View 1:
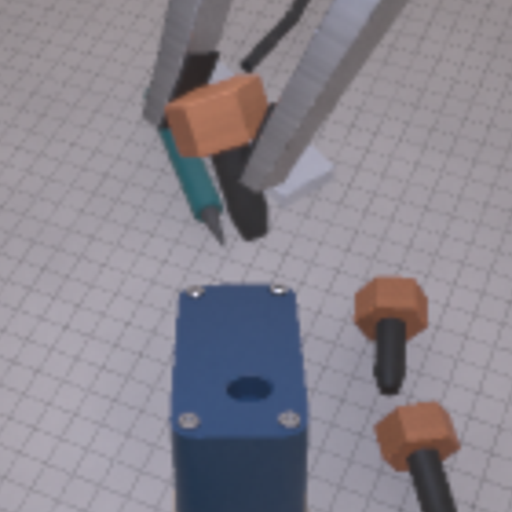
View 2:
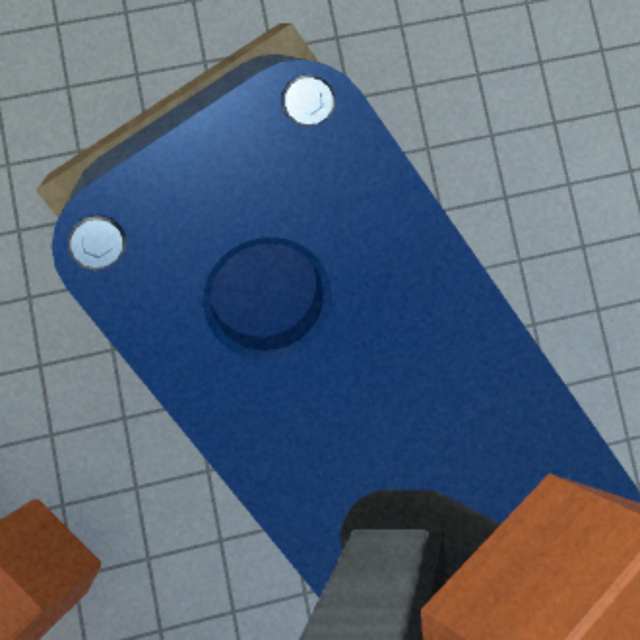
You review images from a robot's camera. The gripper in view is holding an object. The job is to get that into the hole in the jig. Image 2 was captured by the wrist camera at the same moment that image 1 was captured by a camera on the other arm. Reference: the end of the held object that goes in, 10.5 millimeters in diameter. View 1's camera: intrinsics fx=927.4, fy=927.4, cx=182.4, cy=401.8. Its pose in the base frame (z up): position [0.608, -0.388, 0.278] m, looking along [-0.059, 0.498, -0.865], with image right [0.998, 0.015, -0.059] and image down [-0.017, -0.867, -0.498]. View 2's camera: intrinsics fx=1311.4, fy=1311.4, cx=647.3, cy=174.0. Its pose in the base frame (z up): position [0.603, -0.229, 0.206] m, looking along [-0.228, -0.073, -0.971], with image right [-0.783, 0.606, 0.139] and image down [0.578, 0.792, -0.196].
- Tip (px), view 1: [256, 236]
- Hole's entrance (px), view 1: [249, 387]
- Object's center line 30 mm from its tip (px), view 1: [222, 126]
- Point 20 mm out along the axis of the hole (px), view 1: [248, 328]
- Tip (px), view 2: [376, 529]
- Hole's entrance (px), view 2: [268, 298]
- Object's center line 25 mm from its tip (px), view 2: [545, 631]
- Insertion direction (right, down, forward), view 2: [-0.35, -0.10, 0.93]
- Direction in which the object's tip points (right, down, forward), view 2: [-0.65, -0.10, 0.75]
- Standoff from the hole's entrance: 40.0 mm
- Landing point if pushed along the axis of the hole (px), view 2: [322, 406]
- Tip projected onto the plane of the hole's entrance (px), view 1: [256, 357]
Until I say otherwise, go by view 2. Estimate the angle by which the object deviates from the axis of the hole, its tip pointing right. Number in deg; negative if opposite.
-20
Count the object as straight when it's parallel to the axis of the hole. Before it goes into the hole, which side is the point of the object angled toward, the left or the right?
It's angled toward the left.
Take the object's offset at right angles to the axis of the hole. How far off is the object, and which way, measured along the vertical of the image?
13.1 mm toward the bottom
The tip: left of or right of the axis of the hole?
Right
